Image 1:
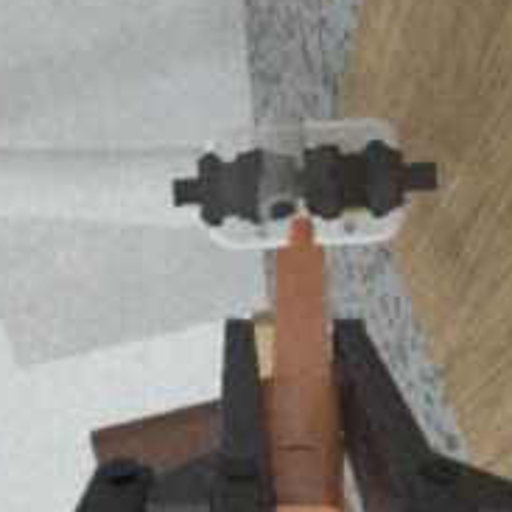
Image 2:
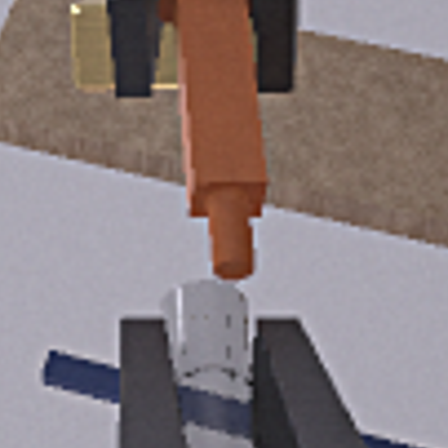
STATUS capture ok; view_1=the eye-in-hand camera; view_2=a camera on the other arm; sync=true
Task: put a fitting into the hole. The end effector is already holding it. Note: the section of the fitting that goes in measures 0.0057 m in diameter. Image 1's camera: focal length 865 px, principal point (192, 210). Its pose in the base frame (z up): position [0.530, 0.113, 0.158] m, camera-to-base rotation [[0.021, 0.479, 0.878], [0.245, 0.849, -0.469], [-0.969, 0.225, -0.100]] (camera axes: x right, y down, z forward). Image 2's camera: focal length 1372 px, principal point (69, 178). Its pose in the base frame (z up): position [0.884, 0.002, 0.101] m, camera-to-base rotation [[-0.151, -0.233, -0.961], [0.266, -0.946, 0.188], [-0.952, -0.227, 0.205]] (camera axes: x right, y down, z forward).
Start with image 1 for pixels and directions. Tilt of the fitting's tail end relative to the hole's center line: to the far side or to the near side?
far side
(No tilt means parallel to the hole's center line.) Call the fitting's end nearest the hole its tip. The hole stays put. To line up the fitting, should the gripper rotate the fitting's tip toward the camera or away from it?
Rotate the tip 3° away from the camera.
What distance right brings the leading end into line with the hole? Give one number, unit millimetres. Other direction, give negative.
-4
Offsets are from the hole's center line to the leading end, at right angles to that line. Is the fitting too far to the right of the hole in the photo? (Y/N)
Y
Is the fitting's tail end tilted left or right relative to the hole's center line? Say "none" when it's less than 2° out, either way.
none
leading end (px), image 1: (301, 225)
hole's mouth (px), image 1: (282, 211)
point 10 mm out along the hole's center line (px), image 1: (282, 239)
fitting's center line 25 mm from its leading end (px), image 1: (301, 305)
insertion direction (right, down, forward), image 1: [0.09, -0.61, 0.79]
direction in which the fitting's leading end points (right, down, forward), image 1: [0.10, -0.65, 0.76]
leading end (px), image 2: (234, 270)
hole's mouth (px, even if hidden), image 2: (202, 303)
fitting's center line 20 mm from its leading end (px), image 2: (222, 148)
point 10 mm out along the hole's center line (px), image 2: (198, 240)
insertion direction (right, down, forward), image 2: [0.00, 0.79, -0.61]
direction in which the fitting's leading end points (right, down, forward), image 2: [0.01, 0.82, -0.57]
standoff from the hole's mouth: 5 mm
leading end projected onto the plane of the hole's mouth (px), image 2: (237, 301)
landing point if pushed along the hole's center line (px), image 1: (301, 212)
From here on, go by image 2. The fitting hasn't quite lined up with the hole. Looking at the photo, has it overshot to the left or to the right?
It has overshot to the right.
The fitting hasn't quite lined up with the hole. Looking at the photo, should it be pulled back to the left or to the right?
It should be pulled back to the left.
